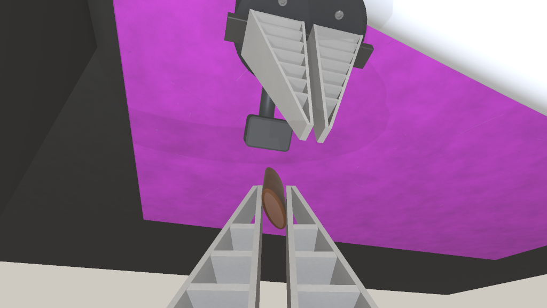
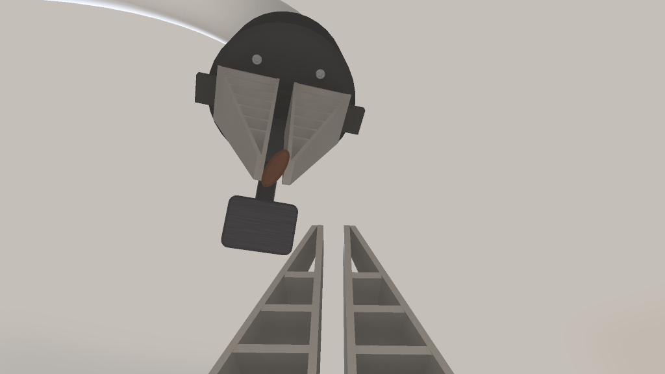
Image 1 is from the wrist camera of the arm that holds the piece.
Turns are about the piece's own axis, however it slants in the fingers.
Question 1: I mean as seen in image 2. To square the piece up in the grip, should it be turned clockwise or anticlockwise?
Anticlockwise
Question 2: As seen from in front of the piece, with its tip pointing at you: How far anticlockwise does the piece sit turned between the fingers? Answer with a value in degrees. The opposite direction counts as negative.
-23
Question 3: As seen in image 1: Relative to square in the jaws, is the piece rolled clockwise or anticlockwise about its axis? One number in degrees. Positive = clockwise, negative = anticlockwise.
-23
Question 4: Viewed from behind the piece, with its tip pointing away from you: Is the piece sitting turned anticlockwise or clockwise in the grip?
Anticlockwise
